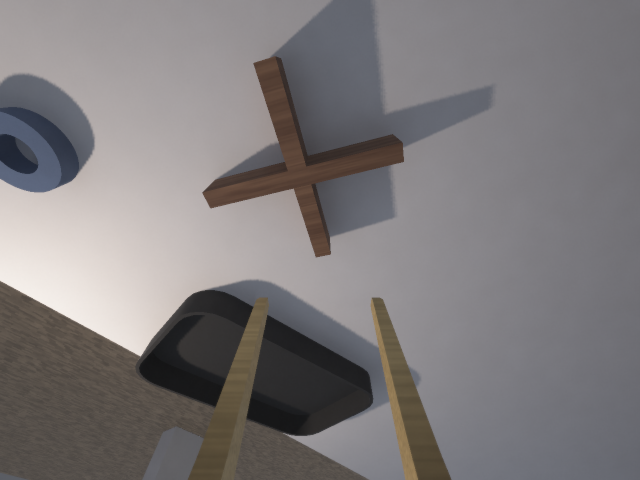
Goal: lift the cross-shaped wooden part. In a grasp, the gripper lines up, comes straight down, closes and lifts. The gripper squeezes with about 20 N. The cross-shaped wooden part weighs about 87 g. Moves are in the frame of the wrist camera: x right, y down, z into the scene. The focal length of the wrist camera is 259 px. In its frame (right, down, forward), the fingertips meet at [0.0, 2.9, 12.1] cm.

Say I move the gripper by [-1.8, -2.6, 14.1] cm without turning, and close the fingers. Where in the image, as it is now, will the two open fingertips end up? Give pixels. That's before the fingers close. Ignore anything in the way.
[278, 242] and [325, 242]

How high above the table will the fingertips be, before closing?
1.4 cm

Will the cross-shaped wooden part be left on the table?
Yes
